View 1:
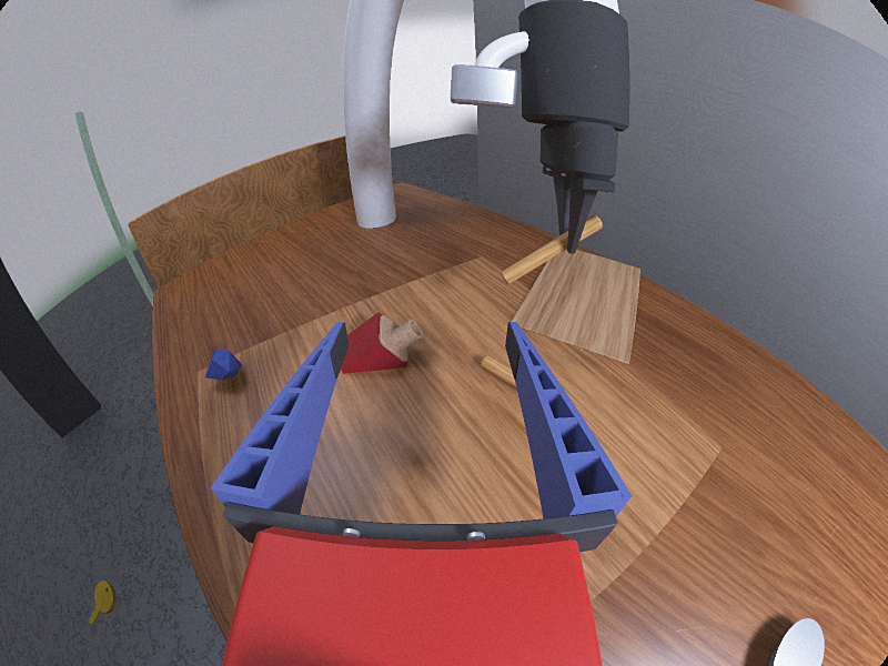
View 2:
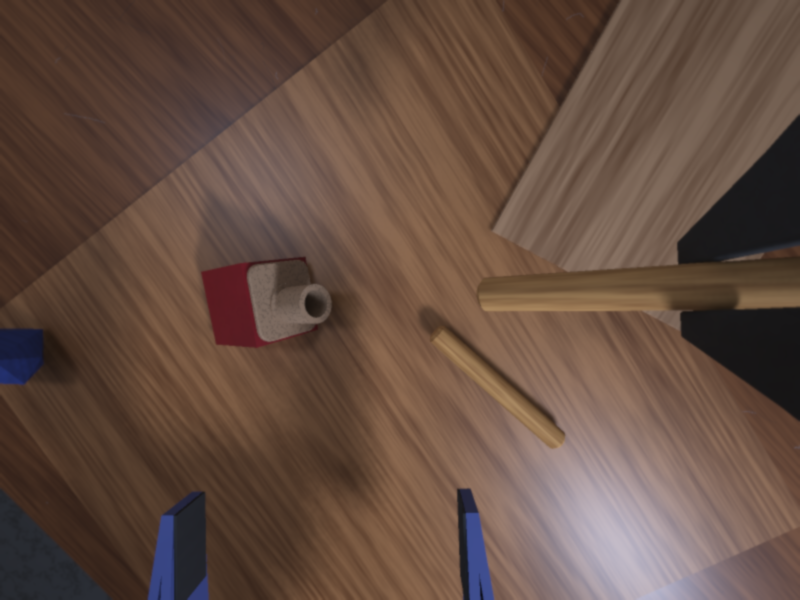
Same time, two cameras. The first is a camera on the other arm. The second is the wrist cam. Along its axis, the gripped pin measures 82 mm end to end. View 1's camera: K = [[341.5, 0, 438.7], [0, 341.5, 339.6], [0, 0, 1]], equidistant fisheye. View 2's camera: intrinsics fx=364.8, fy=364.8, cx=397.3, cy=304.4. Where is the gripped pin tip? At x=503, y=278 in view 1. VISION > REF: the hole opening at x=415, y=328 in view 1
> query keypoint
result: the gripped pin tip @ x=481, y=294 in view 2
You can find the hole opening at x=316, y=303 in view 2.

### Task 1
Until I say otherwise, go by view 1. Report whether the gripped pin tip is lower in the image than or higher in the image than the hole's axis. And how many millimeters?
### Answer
Lower, 4.4 mm
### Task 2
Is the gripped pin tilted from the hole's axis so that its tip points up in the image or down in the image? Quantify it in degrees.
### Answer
Up, 1°
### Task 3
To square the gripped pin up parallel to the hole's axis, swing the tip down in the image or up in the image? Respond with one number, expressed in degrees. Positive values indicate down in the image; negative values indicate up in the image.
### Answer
1
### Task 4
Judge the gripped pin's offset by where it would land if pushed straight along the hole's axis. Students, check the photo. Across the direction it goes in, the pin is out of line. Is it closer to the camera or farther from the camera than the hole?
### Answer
Farther
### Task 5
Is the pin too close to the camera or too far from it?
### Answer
Too far
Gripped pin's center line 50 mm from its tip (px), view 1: x=562, y=242
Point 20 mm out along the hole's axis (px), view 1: x=436, y=315
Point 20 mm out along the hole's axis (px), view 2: x=346, y=301
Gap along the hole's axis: 77.5 mm
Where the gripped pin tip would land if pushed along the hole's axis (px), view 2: x=325, y=303
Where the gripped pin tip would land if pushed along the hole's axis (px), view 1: x=419, y=332
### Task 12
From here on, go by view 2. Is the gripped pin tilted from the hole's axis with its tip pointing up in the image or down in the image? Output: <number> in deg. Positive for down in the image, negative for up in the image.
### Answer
-1
